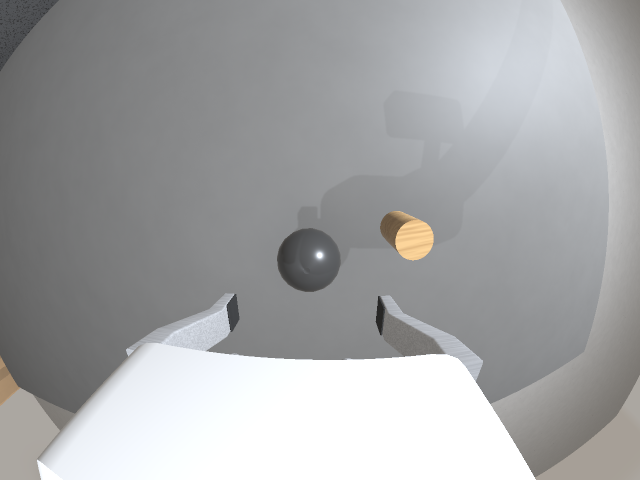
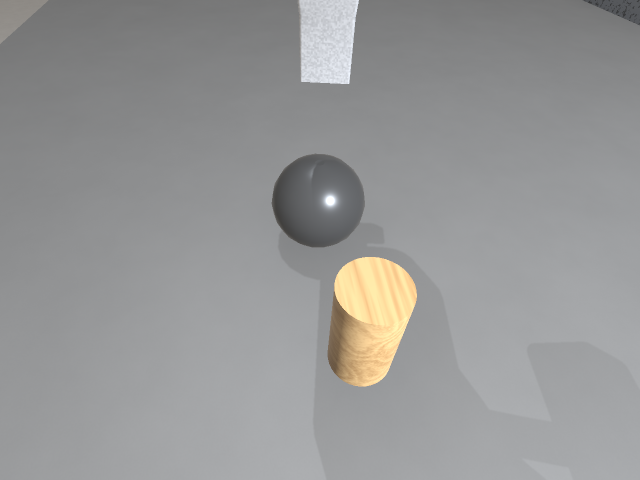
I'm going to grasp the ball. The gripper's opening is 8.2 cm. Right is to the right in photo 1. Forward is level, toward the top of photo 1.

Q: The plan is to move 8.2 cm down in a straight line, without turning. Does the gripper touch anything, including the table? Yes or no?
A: No
